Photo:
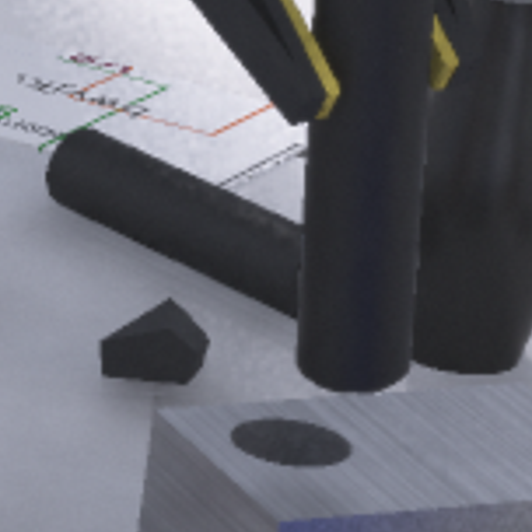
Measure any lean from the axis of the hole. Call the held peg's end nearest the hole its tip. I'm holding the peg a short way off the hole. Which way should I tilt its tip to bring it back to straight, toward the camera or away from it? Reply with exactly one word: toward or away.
toward

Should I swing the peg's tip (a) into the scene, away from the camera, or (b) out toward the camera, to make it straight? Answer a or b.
b

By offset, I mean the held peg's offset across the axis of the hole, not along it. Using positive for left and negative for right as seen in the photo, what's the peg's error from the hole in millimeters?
-6 mm

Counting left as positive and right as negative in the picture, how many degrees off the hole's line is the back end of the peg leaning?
5°
